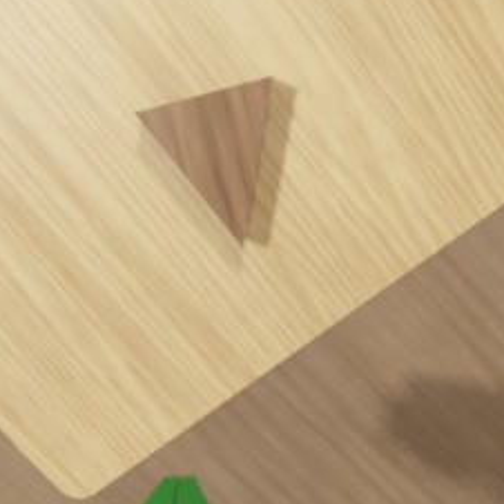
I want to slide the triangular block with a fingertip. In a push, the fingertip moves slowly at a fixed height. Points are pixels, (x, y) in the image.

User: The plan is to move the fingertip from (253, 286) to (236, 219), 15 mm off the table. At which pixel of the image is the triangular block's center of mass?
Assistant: (217, 145)

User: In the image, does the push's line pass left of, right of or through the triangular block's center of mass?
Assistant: Through it

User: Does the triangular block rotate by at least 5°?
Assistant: No.
